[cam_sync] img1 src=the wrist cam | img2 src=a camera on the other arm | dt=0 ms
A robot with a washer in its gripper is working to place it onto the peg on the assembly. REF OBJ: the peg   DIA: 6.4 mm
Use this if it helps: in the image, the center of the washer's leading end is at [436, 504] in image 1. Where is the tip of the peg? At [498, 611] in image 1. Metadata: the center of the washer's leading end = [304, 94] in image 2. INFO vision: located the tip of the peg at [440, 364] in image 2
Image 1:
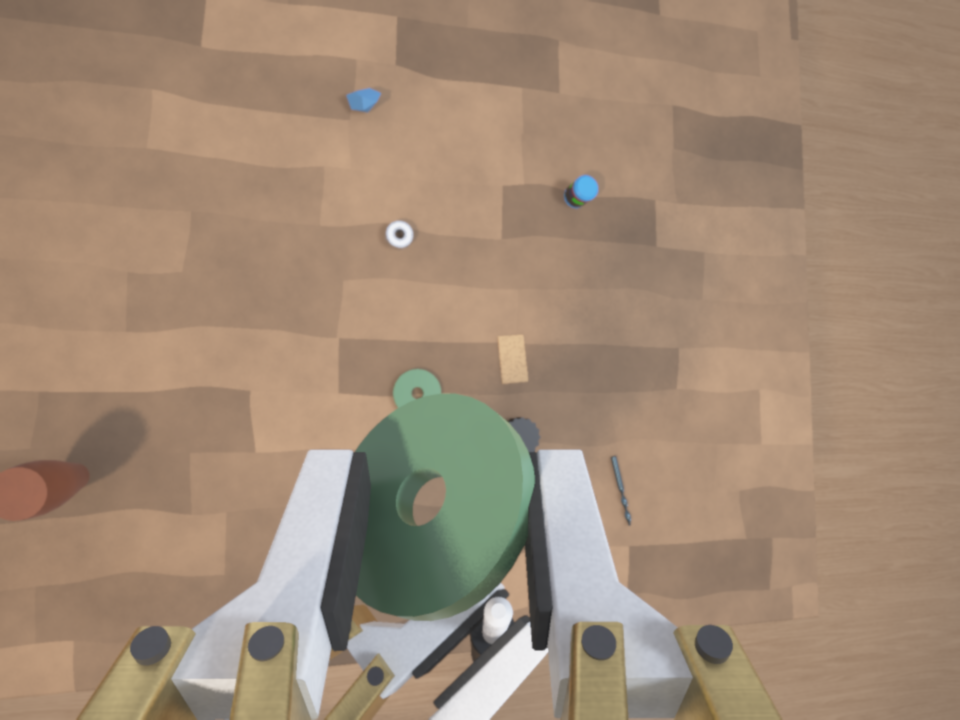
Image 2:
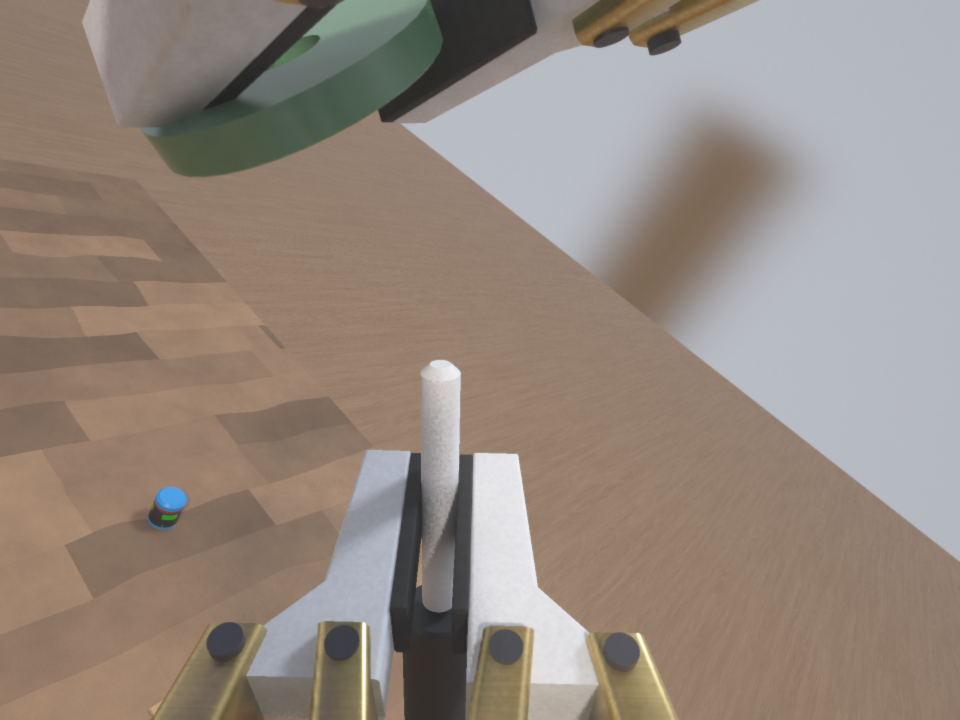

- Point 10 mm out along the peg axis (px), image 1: [500, 605]
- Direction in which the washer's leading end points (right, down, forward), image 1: [0.48, 0.46, 0.75]
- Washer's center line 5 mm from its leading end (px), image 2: [284, 57]
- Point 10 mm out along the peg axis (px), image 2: [440, 303]
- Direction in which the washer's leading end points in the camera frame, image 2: [0.32, 0.68, 0.66]
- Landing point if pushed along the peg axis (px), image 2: [323, 362]
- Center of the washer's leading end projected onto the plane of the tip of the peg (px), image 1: [445, 550]
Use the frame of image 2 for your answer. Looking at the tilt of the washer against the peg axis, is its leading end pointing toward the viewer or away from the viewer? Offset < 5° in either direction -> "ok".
Away
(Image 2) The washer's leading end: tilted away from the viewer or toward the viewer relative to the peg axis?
Away
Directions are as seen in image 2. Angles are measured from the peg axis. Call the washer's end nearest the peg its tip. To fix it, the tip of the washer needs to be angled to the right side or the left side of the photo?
It needs to be angled to the left side.
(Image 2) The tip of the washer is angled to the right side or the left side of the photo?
It is angled to the right side.
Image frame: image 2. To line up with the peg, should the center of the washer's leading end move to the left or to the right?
Right
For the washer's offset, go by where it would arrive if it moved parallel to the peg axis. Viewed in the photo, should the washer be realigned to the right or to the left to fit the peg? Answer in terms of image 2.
Right
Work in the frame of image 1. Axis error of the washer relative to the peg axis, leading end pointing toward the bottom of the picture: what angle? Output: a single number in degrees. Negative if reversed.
2
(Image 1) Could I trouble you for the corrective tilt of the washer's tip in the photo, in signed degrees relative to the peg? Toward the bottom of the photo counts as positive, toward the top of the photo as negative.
-2°
